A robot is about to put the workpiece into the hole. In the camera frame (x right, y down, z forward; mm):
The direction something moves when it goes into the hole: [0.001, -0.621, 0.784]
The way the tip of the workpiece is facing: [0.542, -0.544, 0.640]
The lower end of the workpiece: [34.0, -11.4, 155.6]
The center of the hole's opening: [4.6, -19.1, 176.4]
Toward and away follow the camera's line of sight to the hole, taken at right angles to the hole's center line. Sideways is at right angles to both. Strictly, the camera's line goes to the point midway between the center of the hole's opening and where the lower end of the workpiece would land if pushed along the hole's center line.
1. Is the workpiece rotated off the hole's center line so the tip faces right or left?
Right
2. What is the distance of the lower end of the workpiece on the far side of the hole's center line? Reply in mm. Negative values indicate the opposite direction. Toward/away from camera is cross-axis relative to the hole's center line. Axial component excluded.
-1
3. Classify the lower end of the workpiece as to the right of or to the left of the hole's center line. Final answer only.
Right
